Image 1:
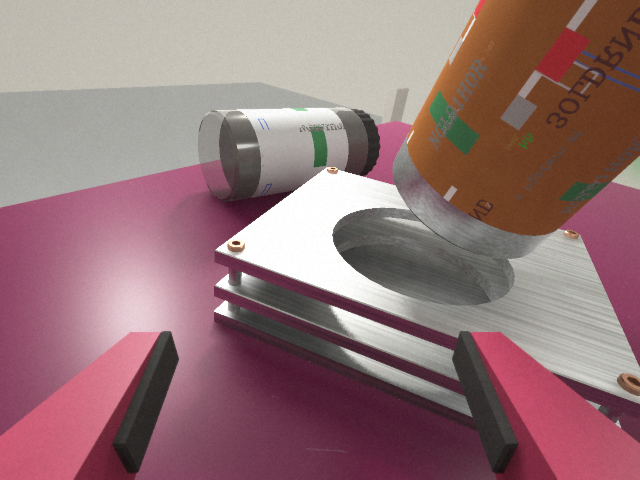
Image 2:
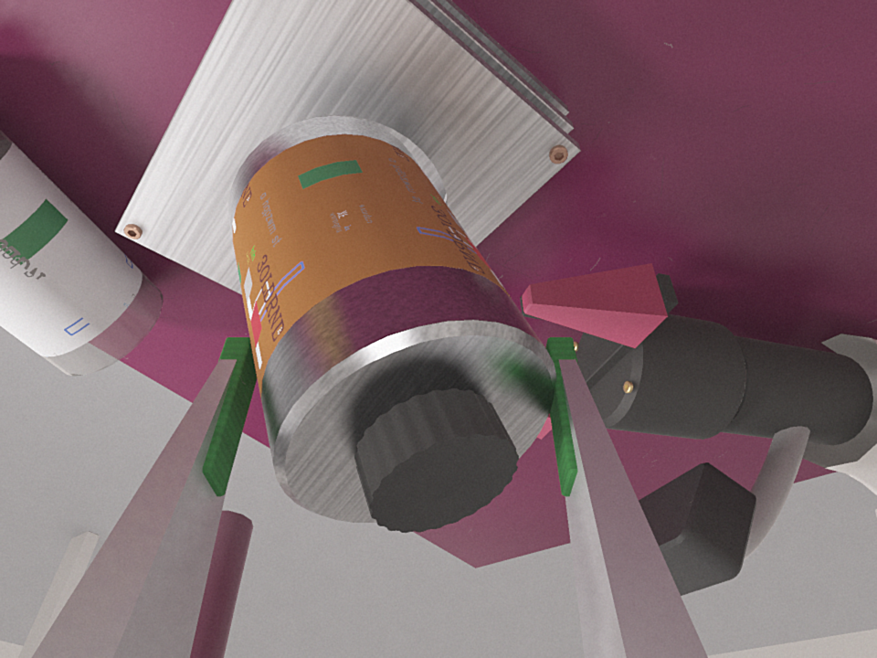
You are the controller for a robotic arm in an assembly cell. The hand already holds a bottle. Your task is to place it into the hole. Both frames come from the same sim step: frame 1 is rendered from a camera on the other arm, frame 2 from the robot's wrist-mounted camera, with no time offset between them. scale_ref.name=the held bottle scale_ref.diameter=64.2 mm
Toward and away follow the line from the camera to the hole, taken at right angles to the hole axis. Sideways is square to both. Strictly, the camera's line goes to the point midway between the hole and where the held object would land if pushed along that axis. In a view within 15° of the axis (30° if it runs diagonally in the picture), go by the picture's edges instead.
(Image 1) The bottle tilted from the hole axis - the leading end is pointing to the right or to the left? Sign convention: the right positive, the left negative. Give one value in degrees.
-15
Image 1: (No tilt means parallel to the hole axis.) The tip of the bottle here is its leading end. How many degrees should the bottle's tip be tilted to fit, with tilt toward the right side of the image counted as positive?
15°
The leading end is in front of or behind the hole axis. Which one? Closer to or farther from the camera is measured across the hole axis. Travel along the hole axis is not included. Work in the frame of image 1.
Behind
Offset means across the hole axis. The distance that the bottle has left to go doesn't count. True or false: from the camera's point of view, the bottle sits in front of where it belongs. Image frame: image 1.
False
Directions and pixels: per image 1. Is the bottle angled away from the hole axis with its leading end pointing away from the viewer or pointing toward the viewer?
Away
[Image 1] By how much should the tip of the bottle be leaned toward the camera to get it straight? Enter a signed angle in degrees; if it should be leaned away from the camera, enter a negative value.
14°
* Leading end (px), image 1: (464,197)
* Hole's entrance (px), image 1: (420,247)
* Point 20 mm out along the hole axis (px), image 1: (434,203)
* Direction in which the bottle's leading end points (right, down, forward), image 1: [-0.27, 0.63, 0.73]
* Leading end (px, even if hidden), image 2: (330,209)
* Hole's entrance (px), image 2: (349,209)
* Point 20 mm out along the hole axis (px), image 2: (342,242)
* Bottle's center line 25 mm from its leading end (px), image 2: (348,251)
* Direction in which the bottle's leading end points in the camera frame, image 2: [-0.34, -0.65, 0.68]
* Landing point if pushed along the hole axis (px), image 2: (338,174)
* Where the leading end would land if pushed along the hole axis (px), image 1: (448,243)
